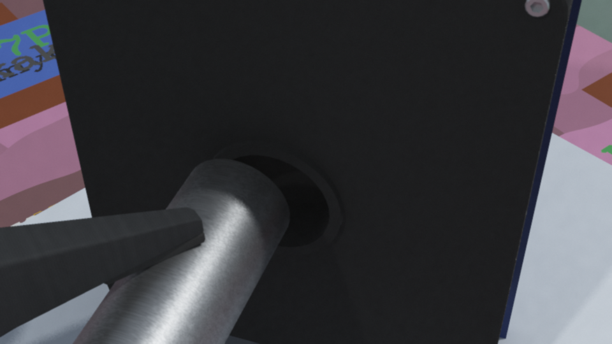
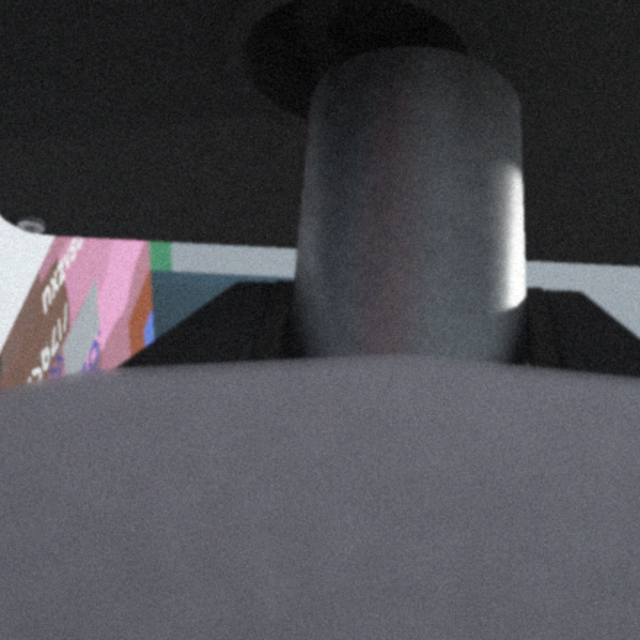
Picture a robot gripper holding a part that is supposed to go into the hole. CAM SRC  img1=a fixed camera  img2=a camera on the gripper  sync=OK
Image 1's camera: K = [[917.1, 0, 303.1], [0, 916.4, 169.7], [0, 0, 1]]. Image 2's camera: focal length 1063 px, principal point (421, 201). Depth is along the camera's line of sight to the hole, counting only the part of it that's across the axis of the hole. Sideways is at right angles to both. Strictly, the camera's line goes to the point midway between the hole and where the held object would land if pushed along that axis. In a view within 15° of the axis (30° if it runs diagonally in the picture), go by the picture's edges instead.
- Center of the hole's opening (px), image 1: (271, 202)
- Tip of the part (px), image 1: (238, 202)
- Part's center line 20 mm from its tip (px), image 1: (199, 265)
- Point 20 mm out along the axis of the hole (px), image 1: (239, 263)
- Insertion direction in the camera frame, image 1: [0.32, -0.63, 0.71]
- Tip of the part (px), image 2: (415, 113)
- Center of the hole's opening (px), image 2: (357, 67)
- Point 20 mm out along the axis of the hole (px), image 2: (348, 209)
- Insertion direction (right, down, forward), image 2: [0.02, -0.88, 0.48]
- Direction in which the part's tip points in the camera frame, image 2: [0.02, -0.86, 0.51]
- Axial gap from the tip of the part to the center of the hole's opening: 9.1 mm
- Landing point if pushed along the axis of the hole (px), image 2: (417, 50)
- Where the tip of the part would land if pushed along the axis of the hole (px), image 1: (253, 176)
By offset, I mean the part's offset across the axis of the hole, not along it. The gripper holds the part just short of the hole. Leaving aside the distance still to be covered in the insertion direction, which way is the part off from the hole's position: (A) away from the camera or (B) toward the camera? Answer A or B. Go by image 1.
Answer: B
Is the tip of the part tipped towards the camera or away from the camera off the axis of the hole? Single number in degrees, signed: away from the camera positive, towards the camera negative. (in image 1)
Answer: -1
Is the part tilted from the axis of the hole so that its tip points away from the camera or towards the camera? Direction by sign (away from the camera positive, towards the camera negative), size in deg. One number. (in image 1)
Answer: -1
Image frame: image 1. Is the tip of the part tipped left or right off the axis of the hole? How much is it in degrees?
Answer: 2° right
